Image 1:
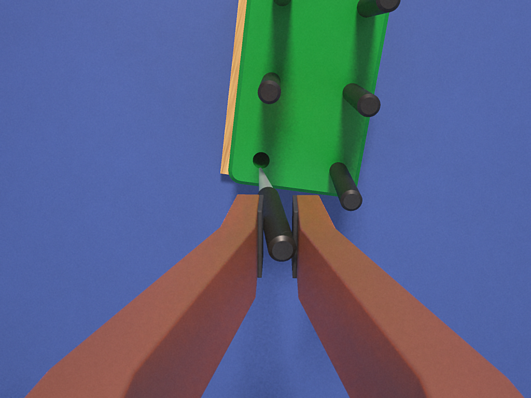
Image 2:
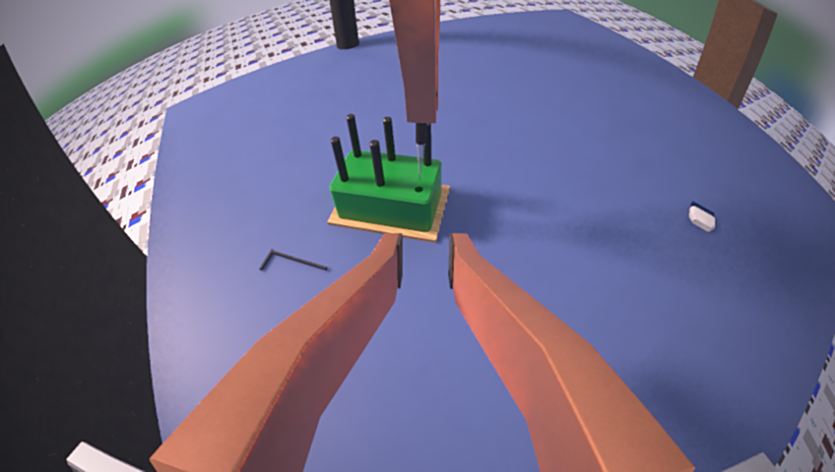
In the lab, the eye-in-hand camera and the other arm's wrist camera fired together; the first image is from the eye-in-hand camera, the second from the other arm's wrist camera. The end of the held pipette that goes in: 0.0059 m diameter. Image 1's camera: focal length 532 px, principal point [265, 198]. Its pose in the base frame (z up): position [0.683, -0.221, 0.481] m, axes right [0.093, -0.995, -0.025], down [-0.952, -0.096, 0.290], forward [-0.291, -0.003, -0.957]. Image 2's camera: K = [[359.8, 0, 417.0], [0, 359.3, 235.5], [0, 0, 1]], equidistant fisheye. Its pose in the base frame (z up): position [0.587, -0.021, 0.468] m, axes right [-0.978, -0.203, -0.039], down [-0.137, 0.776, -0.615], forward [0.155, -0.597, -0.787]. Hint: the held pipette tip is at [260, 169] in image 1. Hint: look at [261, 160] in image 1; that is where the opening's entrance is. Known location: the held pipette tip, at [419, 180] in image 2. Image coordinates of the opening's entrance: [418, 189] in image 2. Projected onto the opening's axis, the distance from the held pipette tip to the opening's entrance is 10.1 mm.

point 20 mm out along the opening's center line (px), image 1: [259, 172]
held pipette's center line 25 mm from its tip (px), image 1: [265, 188]
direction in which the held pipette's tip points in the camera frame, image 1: [-0.08, -0.33, 0.94]
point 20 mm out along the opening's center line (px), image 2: [417, 170]
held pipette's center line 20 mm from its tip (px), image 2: [420, 158]
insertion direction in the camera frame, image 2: [0.04, 0.62, 0.79]
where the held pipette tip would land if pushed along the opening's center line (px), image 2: [420, 189]
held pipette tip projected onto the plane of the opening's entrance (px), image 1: [261, 163]
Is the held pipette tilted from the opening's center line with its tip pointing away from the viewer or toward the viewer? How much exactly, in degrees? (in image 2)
5.9° toward
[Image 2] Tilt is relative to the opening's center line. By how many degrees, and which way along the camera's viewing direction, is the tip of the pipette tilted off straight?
5.9° toward the camera
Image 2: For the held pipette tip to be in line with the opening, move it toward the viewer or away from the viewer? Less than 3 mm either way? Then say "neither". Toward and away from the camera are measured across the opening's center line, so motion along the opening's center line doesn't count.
neither
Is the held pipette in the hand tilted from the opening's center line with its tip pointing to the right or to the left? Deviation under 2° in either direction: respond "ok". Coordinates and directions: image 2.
left
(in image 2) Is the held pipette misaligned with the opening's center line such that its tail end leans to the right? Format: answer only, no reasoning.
yes
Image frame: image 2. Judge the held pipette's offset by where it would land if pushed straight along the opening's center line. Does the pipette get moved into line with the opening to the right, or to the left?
left
